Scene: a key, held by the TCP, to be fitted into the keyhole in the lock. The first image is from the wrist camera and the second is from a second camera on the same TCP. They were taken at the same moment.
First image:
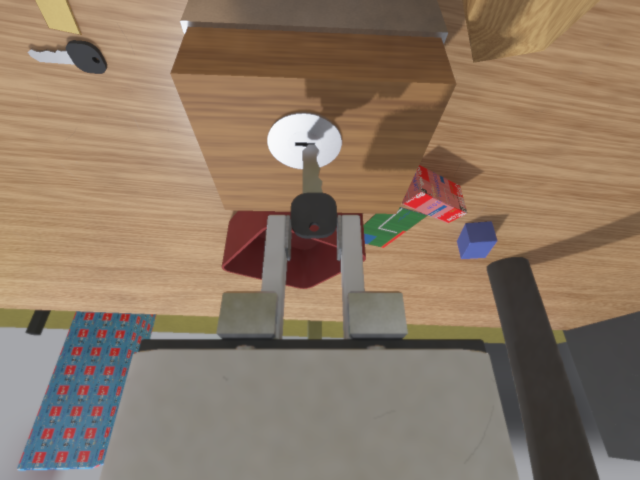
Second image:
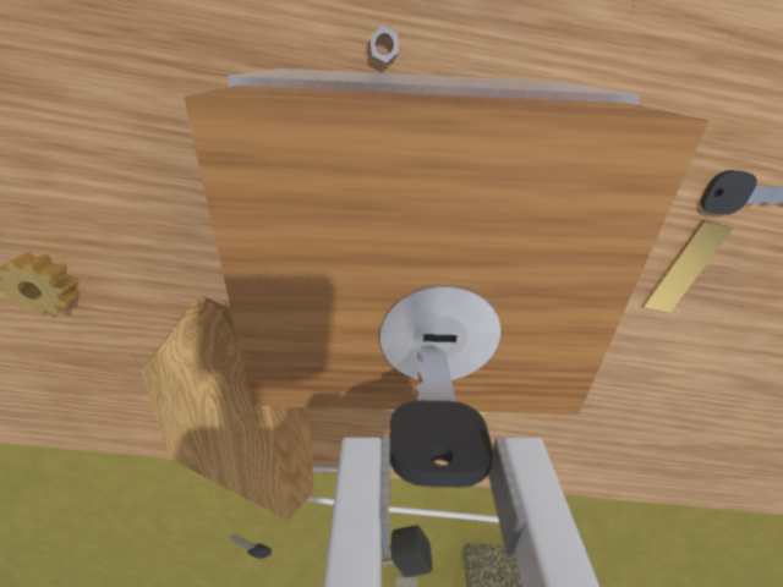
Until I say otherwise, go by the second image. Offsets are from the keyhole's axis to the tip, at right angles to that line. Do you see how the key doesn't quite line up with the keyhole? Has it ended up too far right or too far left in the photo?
It's ended up too far left.

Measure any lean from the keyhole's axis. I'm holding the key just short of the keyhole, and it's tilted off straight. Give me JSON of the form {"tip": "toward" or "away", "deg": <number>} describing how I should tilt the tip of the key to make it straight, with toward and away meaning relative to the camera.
{"tip": "toward", "deg": 10}

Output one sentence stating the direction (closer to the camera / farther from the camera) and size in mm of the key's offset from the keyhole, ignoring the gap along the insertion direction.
The key is 1.0 mm farther from the camera.
